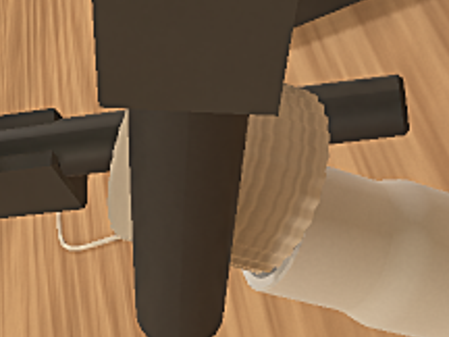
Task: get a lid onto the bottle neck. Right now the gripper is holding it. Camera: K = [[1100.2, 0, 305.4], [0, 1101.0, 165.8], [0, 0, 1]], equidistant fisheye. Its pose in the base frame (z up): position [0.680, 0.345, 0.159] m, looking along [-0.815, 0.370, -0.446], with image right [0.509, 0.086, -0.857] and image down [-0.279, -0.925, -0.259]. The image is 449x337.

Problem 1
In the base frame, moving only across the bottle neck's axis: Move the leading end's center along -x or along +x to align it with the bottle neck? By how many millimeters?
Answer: -x, 15 mm
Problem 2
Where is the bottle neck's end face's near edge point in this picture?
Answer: [301, 231]
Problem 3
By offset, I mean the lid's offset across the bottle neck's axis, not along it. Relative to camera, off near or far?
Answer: Near
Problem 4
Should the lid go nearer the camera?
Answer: No
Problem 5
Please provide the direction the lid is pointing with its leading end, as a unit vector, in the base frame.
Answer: [0.00, 0.00, -1.00]
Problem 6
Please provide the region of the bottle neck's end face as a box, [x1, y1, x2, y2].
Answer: [240, 157, 306, 287]
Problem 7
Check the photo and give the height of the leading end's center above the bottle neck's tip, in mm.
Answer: 7 mm
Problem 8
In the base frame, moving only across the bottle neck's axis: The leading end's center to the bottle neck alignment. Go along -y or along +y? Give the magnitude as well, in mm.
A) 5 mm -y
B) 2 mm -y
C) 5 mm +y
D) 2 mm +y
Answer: B
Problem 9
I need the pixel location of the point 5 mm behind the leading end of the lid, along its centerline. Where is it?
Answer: [253, 173]
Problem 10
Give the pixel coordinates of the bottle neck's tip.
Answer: [271, 222]
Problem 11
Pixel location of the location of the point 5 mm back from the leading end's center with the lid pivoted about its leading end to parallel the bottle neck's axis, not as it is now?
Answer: [253, 173]
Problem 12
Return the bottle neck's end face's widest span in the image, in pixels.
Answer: 134 px
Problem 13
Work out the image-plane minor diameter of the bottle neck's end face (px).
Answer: 58 px
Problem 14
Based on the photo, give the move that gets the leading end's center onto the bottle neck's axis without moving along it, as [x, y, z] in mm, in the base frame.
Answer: [-14.6, -1.8, 0.0]
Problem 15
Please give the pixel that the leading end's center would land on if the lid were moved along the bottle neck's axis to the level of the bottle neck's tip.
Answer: [314, 191]
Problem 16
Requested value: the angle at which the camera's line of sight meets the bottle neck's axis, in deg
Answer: 64.4 deg
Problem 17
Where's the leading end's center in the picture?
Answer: [279, 181]
